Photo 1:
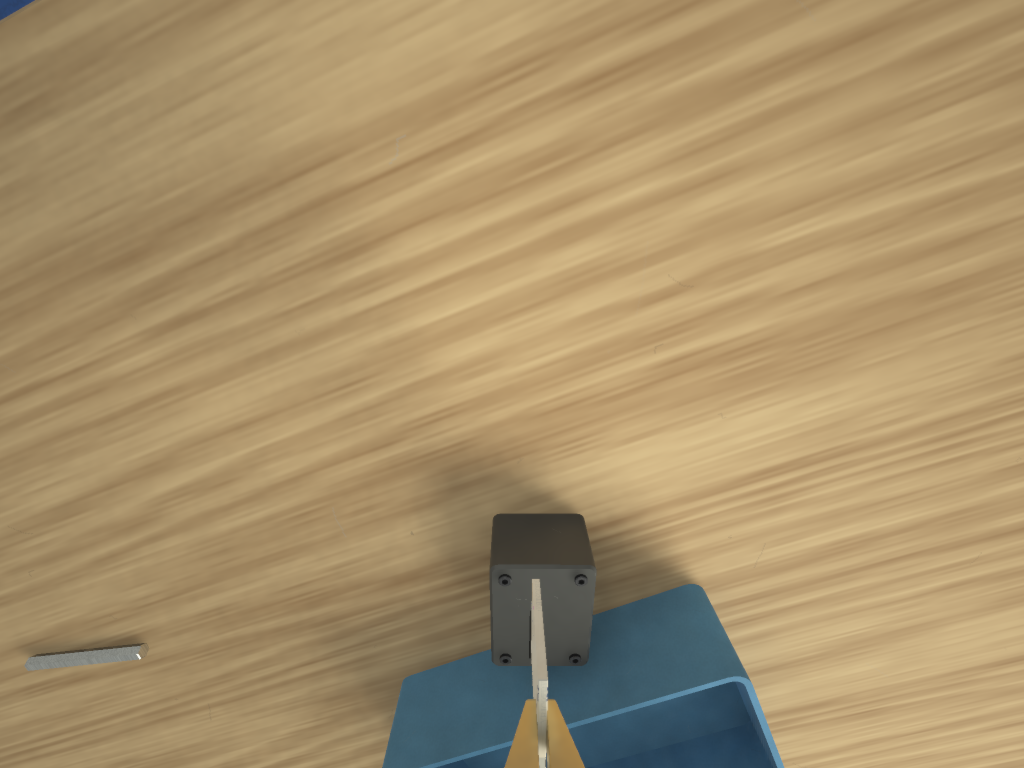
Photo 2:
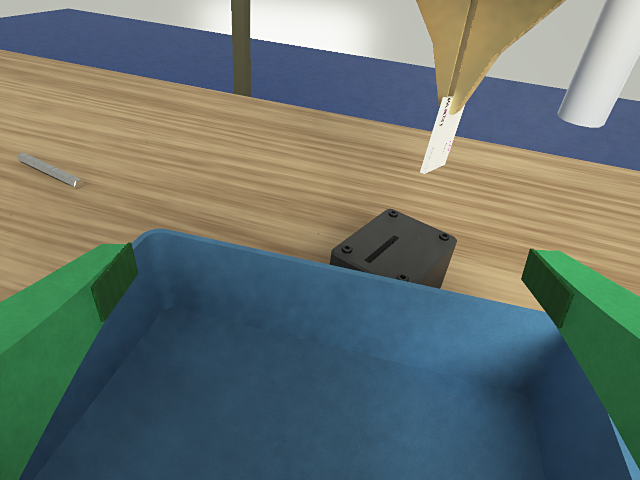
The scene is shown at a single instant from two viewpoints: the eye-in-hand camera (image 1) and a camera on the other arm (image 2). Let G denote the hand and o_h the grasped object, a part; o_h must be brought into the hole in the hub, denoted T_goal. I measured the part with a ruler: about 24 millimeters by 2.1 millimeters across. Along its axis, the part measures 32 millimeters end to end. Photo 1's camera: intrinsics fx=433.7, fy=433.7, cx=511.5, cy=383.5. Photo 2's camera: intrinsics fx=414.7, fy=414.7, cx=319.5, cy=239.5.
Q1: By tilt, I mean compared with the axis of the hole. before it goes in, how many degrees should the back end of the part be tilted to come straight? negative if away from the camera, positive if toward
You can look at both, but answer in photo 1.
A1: -8°

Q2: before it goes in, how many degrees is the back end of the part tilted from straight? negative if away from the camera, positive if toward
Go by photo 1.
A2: +8°

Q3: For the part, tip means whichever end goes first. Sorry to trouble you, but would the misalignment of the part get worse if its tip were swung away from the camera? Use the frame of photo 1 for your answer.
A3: Yes

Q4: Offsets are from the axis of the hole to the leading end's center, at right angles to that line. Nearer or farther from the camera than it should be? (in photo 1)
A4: nearer

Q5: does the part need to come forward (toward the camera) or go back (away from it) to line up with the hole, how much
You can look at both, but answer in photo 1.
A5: back, 38.2 mm

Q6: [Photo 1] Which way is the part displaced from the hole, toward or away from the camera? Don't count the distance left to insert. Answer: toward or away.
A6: toward
